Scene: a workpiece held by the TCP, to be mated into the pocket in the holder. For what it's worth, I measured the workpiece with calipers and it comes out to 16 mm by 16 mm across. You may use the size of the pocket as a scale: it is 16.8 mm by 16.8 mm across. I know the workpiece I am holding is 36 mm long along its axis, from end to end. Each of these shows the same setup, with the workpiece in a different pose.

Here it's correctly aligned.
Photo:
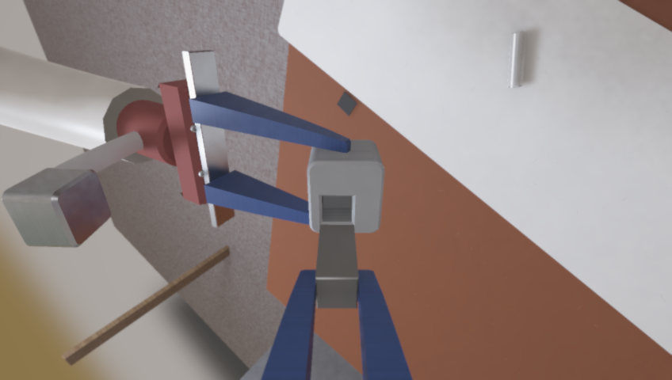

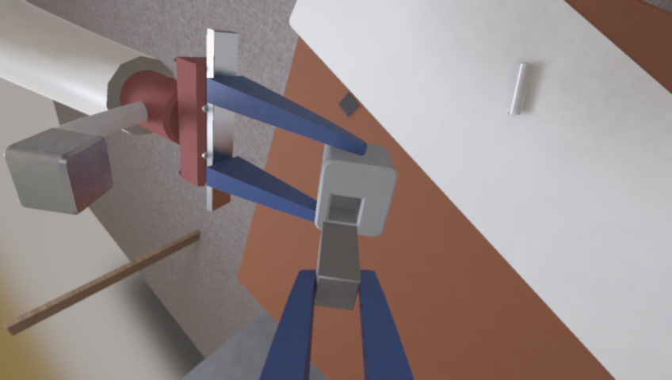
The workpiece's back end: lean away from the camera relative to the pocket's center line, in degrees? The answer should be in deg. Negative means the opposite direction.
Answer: 1

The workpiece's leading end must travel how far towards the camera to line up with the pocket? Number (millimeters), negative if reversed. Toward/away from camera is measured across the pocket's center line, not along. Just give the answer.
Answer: -1.9

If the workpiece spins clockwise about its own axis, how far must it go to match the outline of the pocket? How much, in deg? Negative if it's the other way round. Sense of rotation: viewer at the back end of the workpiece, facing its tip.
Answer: -1

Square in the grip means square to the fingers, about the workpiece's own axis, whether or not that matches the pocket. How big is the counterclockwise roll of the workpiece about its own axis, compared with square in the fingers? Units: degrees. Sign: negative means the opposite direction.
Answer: -9
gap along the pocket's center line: 26.7 mm

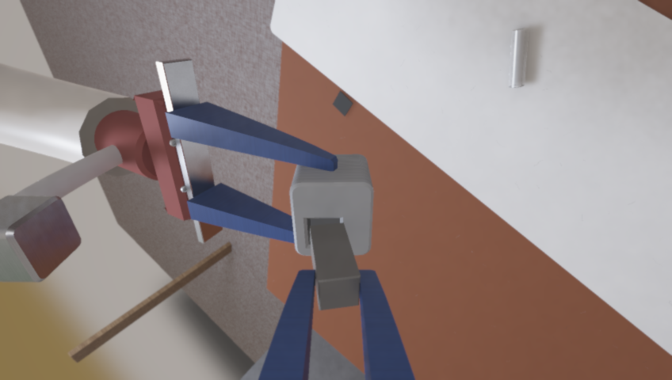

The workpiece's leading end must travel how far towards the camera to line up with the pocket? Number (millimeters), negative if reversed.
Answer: -5.2

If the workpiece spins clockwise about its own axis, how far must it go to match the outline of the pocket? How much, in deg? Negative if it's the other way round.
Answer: -1

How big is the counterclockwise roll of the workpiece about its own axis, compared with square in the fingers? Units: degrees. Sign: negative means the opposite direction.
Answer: 0
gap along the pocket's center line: 9.8 mm
